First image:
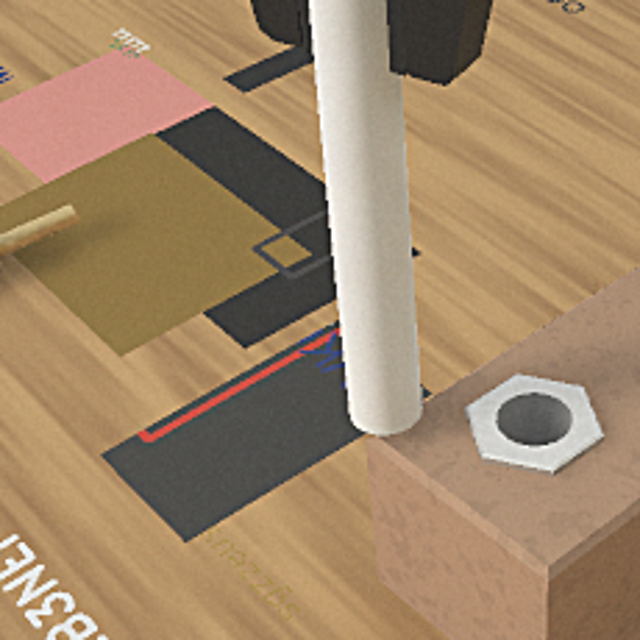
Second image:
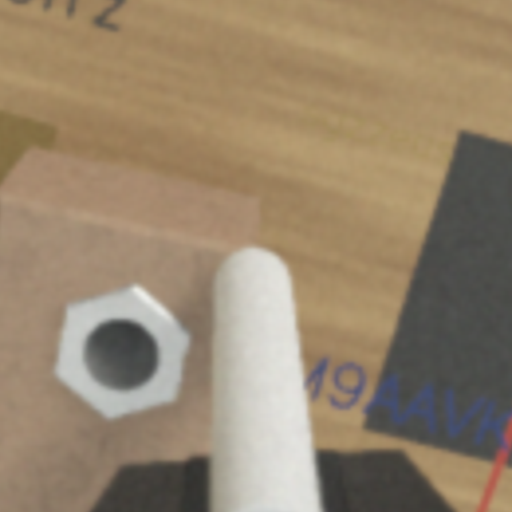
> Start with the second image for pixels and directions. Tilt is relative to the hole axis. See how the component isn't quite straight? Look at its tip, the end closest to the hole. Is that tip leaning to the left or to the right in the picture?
Left

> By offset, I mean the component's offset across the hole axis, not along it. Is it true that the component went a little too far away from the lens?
No

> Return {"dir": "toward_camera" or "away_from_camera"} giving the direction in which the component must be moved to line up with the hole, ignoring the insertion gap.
{"dir": "away_from_camera"}

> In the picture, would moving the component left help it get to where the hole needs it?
Yes

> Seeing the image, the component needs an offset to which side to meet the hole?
The left
